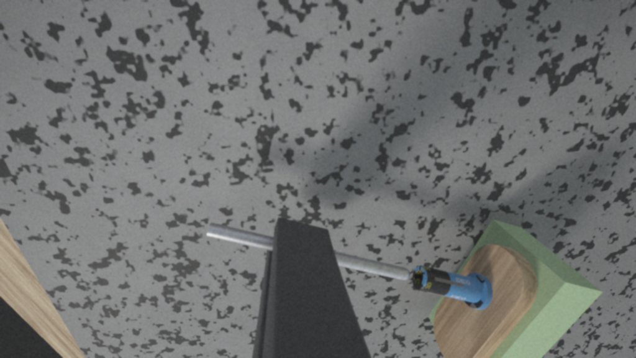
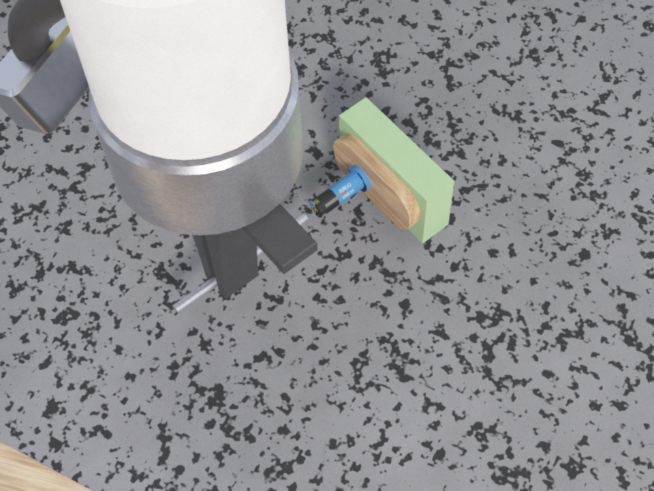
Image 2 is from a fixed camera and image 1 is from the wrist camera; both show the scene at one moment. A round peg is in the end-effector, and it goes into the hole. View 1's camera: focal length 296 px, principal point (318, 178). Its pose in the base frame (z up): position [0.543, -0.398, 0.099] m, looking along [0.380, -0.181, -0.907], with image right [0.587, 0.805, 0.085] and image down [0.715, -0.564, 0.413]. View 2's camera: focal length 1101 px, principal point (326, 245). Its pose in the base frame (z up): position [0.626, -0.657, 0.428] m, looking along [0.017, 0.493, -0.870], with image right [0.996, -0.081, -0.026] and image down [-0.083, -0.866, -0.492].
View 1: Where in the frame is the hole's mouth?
(418, 277)
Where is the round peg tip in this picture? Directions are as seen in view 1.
(408, 274)
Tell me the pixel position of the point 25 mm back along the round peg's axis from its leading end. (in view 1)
(344, 260)
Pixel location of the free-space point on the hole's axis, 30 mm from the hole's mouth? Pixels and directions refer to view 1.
(342, 260)
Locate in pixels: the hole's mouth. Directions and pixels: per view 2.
(315, 209)
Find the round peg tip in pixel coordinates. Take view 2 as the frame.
(307, 215)
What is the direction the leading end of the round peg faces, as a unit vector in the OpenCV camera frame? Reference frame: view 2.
[0.77, -0.56, 0.29]
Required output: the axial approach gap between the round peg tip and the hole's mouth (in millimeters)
4
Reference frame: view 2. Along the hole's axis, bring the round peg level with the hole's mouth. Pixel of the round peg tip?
(315, 210)
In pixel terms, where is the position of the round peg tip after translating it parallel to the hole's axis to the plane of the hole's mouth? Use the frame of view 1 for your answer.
(418, 277)
